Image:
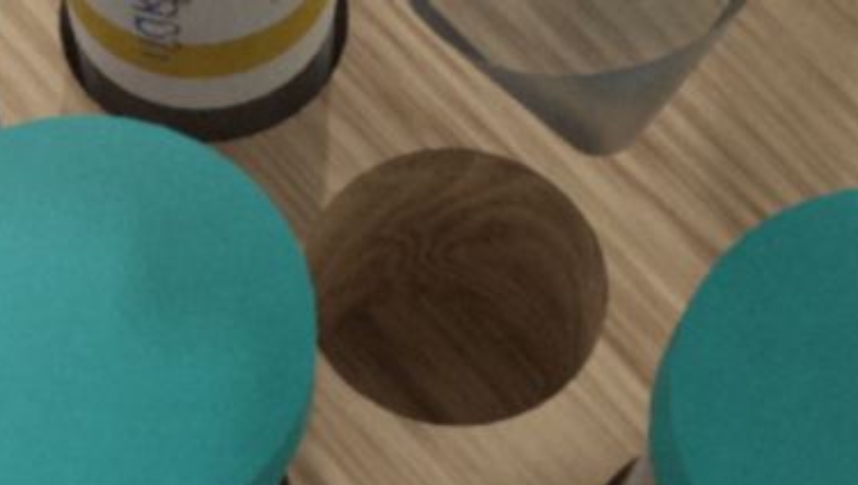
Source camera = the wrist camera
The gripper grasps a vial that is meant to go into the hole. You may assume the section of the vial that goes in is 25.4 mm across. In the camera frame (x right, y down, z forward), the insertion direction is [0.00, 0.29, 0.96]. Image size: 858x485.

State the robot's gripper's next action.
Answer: Swing the vial's top 14° right, pivoting on its leading end. Move the vial 8.2 mm left and 2.5 mm to the near side. Then push it straight in.
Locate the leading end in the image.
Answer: (603, 120)
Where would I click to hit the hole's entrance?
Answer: (454, 283)
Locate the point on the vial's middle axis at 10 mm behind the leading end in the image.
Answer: (596, 36)
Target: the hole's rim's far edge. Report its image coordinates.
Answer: (492, 153)
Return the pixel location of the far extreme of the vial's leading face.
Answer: (612, 85)
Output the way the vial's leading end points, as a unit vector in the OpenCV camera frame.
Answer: [0.23, 0.34, 0.91]
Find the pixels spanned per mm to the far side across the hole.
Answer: 9.8
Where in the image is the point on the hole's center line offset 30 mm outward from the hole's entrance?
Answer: (495, 98)
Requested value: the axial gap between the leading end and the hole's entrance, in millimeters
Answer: 26.8 mm
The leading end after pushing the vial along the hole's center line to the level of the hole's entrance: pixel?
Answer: (547, 282)
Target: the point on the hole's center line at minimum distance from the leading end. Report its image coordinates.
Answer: (490, 122)
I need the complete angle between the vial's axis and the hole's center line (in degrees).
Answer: 14°
